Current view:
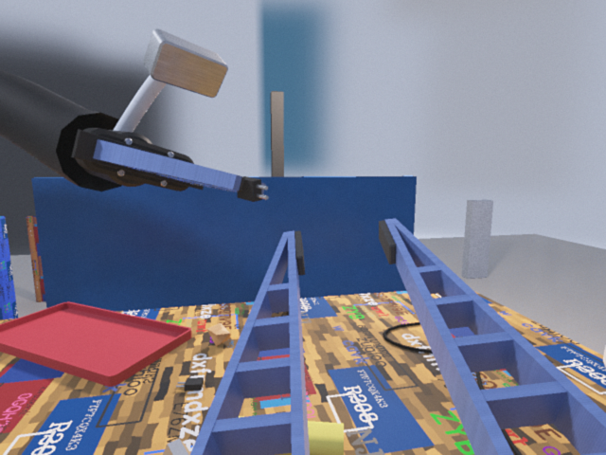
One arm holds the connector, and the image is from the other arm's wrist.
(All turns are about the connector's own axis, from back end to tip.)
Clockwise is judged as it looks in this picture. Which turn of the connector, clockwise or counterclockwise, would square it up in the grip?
clockwise
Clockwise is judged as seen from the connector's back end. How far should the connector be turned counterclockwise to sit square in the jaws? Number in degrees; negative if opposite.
22
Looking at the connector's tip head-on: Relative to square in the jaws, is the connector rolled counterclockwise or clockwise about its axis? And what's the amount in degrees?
counterclockwise, 22 deg
